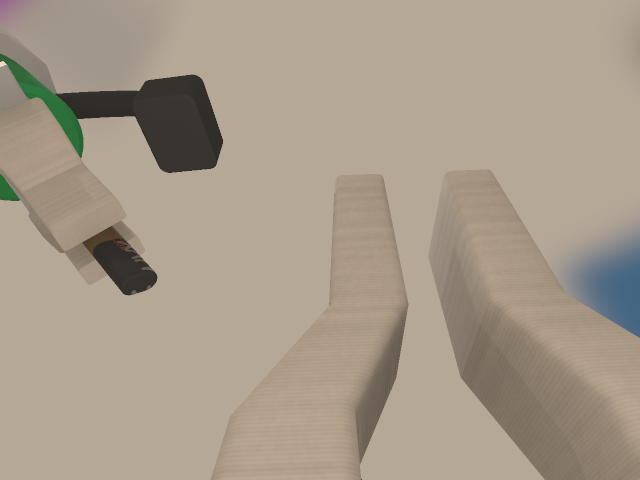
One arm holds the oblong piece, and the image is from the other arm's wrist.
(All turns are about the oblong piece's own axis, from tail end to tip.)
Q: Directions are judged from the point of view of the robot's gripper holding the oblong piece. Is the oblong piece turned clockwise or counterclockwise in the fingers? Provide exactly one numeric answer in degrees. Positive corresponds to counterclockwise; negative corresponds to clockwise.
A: 21.6
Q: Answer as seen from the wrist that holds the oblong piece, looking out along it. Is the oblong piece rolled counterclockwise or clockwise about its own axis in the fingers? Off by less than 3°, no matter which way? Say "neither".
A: counterclockwise
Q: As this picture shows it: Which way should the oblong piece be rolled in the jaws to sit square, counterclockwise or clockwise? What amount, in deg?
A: counterclockwise, 21.6°
